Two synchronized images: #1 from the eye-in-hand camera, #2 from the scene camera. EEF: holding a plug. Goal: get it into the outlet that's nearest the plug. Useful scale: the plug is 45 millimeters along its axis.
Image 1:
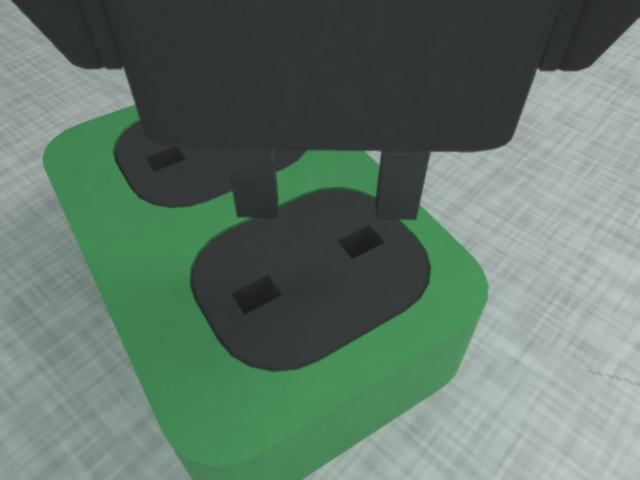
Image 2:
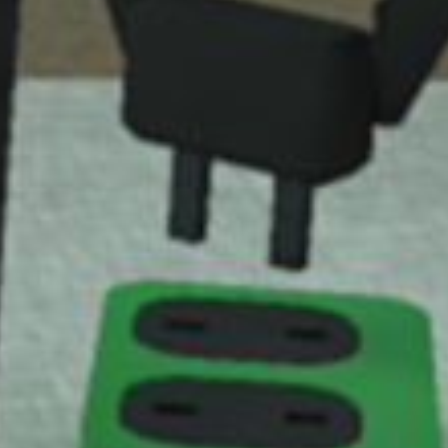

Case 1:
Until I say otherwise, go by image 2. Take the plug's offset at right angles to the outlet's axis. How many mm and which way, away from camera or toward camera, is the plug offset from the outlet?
0.9 mm away from the camera.

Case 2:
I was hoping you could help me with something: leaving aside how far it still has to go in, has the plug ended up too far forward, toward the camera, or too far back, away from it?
back

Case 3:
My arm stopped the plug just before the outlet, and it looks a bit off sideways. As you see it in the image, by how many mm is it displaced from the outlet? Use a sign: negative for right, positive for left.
+2.8 mm

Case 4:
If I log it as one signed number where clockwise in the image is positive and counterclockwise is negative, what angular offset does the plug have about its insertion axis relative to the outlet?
33°
